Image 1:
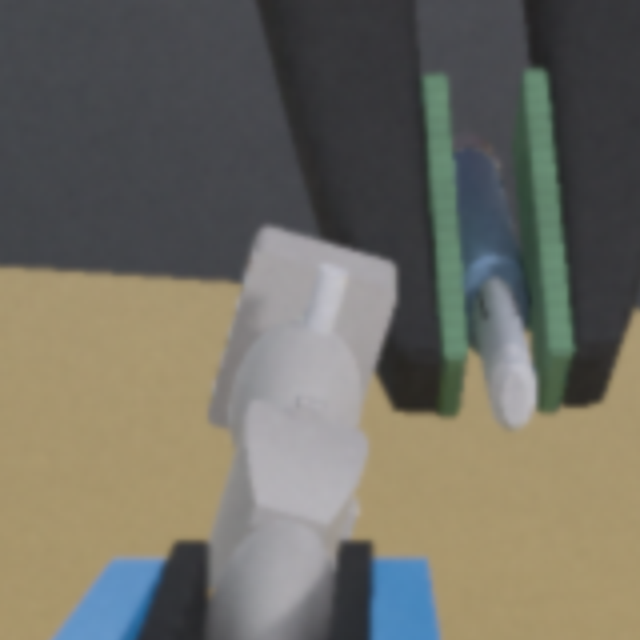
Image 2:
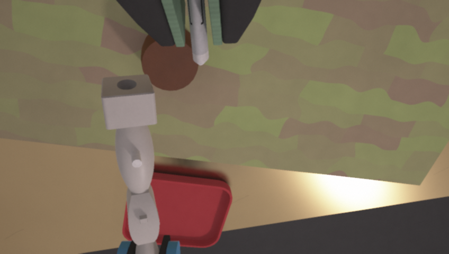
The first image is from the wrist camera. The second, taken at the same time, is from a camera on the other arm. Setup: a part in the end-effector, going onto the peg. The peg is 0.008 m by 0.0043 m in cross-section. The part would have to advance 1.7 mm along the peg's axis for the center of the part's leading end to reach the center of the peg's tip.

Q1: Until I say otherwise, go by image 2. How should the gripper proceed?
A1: Swing the part's rear end 5.1° to the right and 8.2° away from the viewer, pivoting on its leading end. Turn it 17.8° anticlockwise, as seen from its rear end. Shift the part 21 mm to the right and 5 mm away from the viewer. Then guide it straight on.
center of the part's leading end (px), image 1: (303, 327)
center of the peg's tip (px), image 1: (514, 399)
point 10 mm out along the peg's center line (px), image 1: (526, 452)
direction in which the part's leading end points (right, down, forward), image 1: [0.00, -0.34, 0.94]
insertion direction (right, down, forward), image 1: [-0.06, -0.48, 0.87]
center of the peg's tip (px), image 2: (201, 61)
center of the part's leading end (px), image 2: (126, 84)
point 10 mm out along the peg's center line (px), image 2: (204, 92)
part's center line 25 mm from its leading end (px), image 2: (136, 165)
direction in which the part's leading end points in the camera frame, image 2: [0.01, -0.90, -0.44]
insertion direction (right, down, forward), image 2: [-0.05, -0.82, -0.57]
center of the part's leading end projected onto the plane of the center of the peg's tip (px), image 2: (125, 78)
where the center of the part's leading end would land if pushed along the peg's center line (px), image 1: (303, 319)

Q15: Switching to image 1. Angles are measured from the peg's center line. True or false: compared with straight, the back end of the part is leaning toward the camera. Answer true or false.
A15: true

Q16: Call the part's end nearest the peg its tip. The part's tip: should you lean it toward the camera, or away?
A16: toward
